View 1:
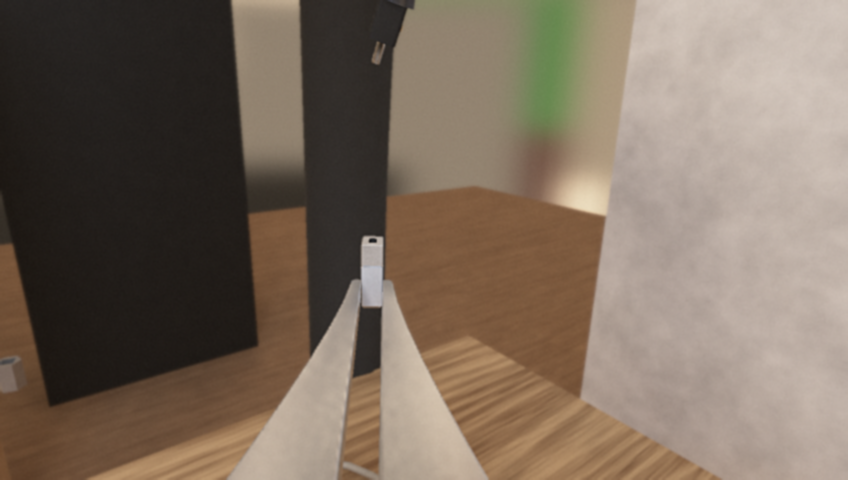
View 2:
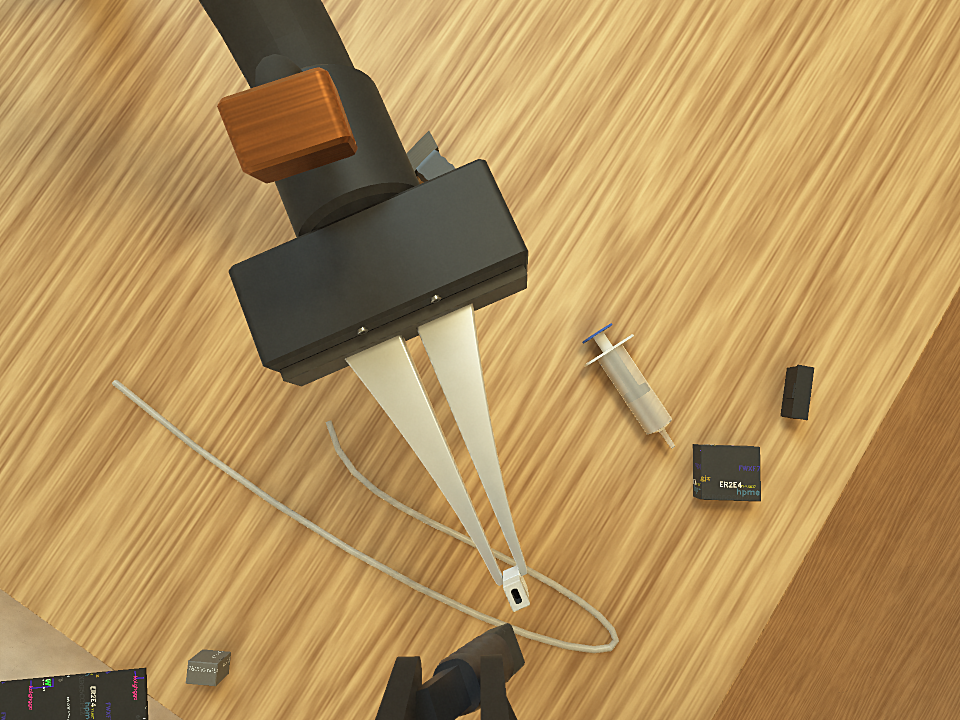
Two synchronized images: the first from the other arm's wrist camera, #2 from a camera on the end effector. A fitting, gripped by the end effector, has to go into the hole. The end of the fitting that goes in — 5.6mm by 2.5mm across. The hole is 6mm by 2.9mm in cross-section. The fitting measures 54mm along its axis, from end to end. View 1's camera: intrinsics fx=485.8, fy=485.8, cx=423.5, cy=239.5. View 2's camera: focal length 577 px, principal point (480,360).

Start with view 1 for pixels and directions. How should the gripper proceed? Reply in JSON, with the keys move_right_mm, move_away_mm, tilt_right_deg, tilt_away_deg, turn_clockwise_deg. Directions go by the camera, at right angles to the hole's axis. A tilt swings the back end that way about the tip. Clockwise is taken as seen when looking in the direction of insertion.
{"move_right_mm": -0.2, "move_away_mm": 5.7, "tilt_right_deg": -17, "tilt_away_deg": 13, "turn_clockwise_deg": 0}

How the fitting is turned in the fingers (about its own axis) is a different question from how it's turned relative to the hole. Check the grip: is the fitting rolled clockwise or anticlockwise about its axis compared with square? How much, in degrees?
22 deg anticlockwise
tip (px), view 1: (375,61)
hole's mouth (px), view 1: (372,240)
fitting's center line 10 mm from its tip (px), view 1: (385,28)
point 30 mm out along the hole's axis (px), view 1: (373,155)
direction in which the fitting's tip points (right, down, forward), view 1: [-0.35, 0.82, 0.45]
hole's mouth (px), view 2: (516,596)
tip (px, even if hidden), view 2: (512,641)
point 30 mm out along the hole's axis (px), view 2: (518,623)
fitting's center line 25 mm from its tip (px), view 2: (479,668)
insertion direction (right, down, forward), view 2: [0.04, 0.10, 0.99]
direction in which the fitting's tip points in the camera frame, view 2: [0.39, 0.17, 0.91]
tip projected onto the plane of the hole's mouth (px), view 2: (509,582)
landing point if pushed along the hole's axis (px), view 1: (373,245)
